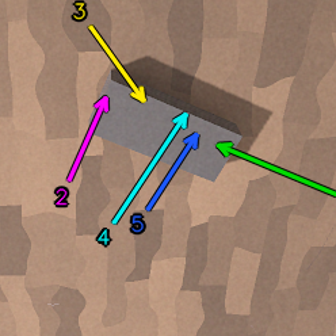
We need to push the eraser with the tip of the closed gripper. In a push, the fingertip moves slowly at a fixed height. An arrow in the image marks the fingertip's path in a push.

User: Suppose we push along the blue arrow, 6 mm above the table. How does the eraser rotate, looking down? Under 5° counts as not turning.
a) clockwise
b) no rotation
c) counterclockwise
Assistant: c

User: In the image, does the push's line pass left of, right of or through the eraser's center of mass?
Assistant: Right of it

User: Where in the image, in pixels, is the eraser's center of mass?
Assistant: (164, 128)

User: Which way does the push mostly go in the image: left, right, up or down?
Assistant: up

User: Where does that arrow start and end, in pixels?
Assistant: From (148, 208) to (196, 135)
